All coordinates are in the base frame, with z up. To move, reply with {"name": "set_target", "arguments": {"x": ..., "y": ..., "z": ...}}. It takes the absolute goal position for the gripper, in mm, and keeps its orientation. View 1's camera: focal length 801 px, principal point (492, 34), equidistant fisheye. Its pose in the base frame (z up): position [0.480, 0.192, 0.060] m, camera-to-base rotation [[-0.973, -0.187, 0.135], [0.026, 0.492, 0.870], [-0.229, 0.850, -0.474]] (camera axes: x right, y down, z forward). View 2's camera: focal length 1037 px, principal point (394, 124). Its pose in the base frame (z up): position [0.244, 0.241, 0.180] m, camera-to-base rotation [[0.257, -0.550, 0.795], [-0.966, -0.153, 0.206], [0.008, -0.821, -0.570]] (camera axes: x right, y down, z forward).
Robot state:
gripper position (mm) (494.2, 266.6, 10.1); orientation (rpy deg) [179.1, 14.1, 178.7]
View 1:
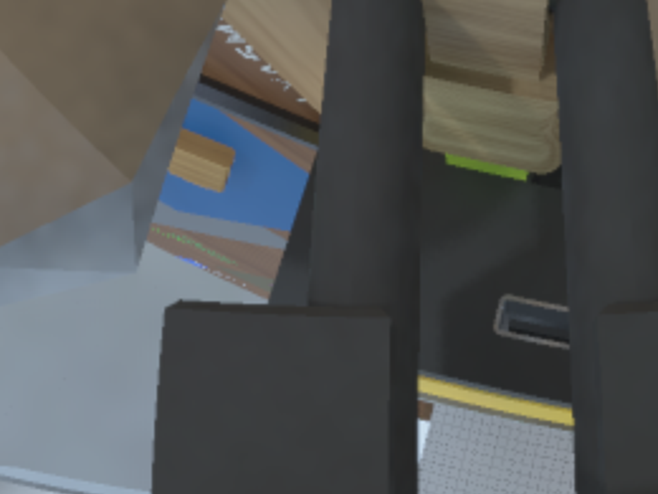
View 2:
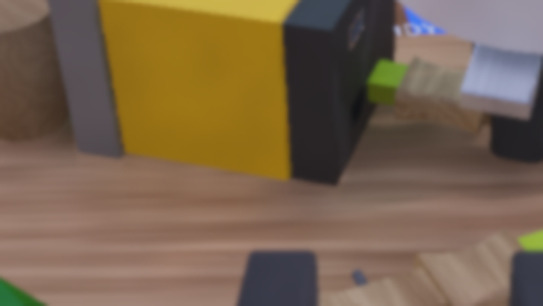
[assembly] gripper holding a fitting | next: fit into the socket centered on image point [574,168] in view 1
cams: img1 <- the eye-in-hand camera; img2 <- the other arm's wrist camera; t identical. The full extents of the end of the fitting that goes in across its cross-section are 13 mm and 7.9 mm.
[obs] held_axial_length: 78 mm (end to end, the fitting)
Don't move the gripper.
{"name": "set_target", "arguments": {"x": 494.2, "y": 266.6, "z": 10.1}}

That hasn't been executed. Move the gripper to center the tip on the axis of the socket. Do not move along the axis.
{"name": "set_target", "arguments": {"x": 480.6, "y": 266.6, "z": 9.8}}
